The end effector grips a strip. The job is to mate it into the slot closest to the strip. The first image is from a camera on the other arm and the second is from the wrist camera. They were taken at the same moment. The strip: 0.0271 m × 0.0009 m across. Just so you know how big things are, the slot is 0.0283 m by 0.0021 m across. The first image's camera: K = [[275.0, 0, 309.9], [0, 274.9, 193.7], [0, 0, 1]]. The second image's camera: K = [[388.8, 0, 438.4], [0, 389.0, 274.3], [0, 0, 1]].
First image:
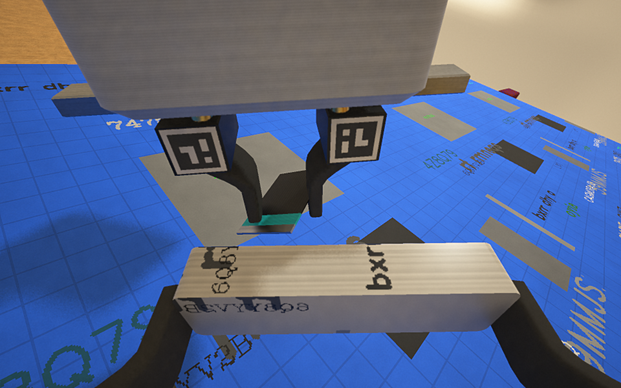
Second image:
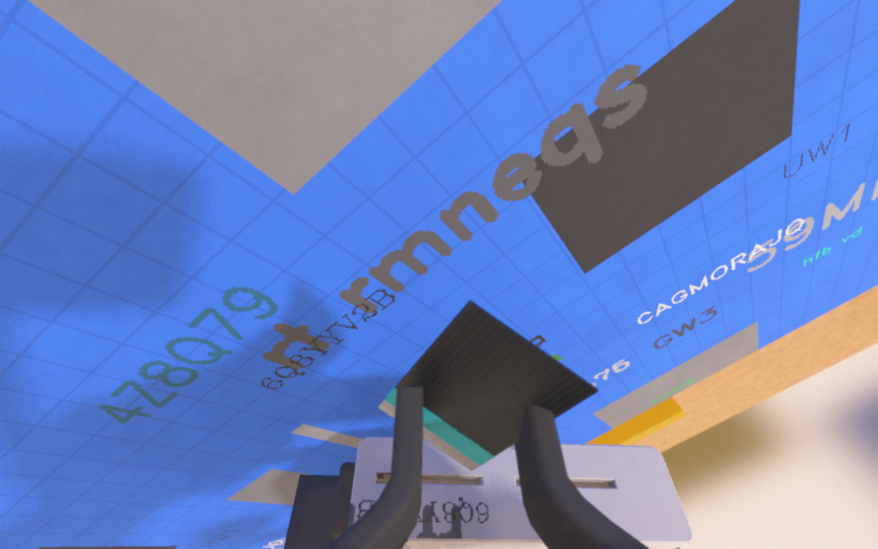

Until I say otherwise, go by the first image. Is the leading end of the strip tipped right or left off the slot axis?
Left
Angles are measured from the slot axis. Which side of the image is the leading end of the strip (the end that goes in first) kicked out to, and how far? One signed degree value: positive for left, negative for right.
21°
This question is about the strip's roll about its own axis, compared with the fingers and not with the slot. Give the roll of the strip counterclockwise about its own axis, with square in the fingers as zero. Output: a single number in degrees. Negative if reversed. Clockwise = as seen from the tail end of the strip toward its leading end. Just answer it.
-23
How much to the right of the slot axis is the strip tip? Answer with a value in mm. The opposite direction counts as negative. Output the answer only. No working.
-2
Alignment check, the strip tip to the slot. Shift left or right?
Right
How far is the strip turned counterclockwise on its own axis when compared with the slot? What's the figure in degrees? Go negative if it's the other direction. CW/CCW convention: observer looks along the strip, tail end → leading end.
-23
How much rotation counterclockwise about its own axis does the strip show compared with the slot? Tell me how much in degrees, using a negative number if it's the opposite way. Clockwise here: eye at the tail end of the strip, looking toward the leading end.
-23
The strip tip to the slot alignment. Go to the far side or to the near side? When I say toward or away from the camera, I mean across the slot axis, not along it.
Near side
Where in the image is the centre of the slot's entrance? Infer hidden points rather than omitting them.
(262, 270)
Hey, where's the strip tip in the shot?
(262, 233)
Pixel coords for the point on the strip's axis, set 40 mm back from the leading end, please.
(300, 173)
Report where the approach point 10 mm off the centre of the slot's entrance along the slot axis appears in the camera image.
(266, 245)
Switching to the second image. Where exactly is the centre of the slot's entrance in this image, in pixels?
(430, 479)
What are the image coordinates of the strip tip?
(425, 437)
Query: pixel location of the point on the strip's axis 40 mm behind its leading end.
(527, 351)
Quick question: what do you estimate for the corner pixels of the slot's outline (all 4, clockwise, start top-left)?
(376, 473), (482, 476), (482, 484), (376, 482)
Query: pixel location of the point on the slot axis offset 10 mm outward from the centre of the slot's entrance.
(434, 466)
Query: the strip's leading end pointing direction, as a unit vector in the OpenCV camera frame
[-0.46, 0.63, 0.62]
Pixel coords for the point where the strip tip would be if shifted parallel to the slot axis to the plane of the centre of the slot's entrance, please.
(419, 464)
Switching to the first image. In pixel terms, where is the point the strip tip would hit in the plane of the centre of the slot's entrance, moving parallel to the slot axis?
(255, 276)
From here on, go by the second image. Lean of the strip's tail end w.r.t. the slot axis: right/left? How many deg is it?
Right, 20°
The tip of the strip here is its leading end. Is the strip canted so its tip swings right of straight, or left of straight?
Left
